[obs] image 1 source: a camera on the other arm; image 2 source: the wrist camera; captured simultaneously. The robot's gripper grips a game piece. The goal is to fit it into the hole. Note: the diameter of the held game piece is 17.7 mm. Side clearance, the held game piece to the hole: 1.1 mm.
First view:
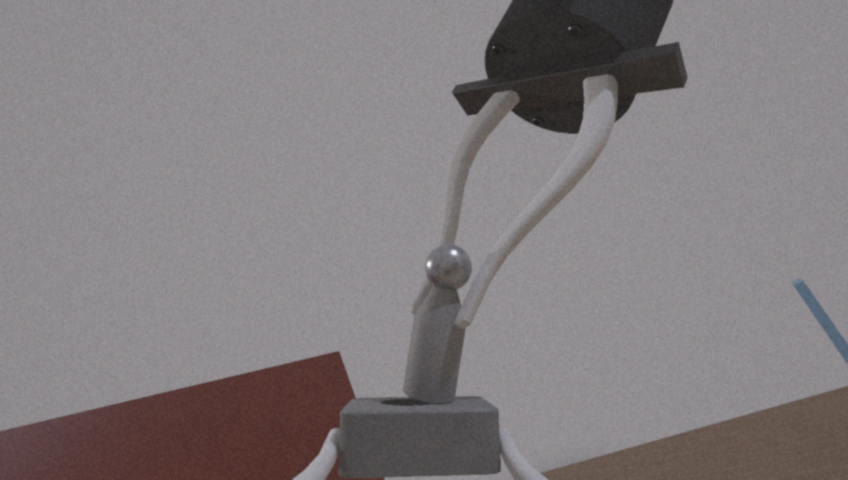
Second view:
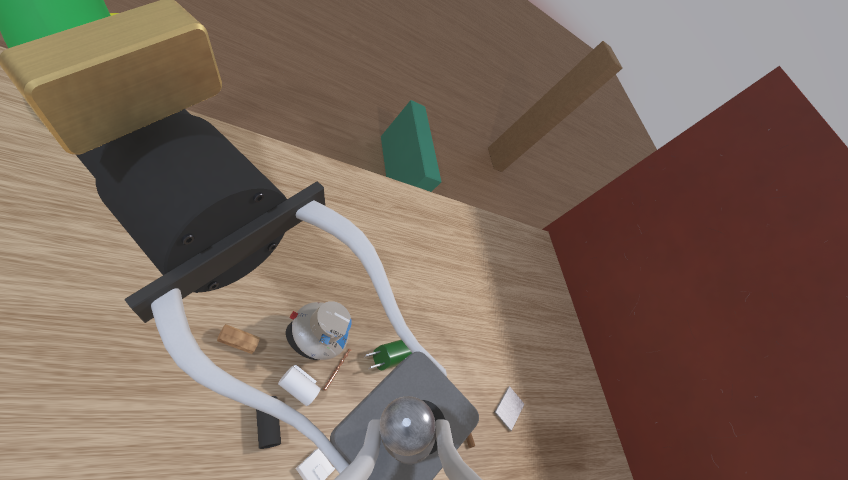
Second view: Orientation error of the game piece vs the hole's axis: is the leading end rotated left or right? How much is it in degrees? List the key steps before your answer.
Leading end at [410, 437]
50 mm back along its center line: [406, 422]
If it were straight, that would be at [454, 430]
The difference has a component of 46.2 px left
At about 3.51 px/mm, that's 46.2 / 3.51 = 13.2 mm
Its rear end leans asin(13.2 / 50) = 15° that way, so its leading end points right
=> 15 deg right
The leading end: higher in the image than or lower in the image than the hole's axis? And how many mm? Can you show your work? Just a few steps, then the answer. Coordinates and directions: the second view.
Leading end at [410, 437], hole at [421, 427]
Gap along the axis ≈ 2.3 mm
Pushed straight in, it lands at [408, 438]
Its miss has a component of 10.9 px toward the bottom of the picture
Scale that way ≈ 2.88 px/mm
Offset = 10.9 / 2.88 = 3.8 mm
=> 3.8 mm lower
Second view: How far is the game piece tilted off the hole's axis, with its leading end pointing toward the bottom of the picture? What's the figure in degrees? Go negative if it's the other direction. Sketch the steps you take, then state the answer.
Leading end at [410, 437]
50 mm back along its center line: [406, 422]
If it were straight, that would be at [454, 430]
The difference has a component of 7.5 px toward the top of the picture
At about 3.93 px/mm, that's 7.5 / 3.93 = 1.9 mm
Its rear end leans asin(1.9 / 50) = 2° that way, so its leading end points toward the bottom of the picture
=> 2
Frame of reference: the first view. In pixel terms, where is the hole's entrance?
[410, 401]
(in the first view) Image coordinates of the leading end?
[428, 394]
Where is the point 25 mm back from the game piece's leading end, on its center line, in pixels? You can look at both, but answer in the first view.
[440, 320]
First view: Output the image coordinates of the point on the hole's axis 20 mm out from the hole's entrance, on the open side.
[410, 340]
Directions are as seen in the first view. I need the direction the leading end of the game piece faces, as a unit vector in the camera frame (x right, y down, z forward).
[-0.15, 0.99, 0.00]
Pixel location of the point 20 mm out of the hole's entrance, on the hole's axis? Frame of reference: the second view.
[437, 423]
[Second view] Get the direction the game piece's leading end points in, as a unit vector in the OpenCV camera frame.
[-0.01, 0.45, 0.89]
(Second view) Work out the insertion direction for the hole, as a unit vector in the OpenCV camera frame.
[-0.27, 0.40, 0.87]
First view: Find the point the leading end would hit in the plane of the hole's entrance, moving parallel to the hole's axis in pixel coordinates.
[428, 401]
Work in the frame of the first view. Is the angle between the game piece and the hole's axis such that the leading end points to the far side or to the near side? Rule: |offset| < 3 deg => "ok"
Far side
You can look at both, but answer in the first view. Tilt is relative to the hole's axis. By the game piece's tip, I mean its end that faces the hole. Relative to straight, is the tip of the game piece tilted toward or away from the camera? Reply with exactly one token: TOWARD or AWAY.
AWAY
